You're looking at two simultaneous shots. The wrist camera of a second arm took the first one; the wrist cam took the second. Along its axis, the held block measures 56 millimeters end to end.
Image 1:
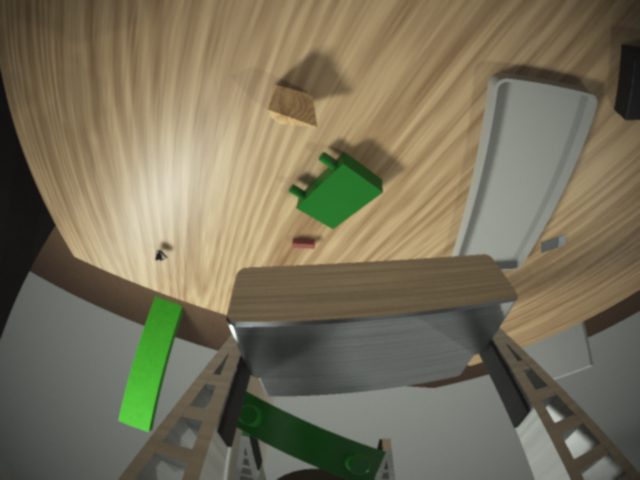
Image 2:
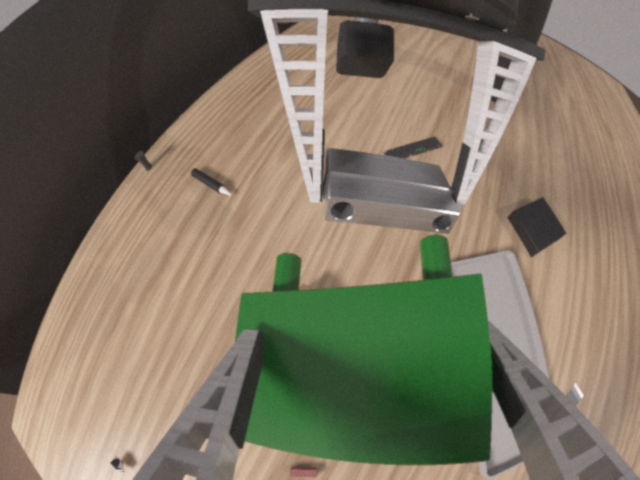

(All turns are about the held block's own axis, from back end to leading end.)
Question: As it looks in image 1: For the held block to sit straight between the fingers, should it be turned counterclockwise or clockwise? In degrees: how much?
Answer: counterclockwise, 19°
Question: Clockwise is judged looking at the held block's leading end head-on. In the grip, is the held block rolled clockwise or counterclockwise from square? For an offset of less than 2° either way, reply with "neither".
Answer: clockwise
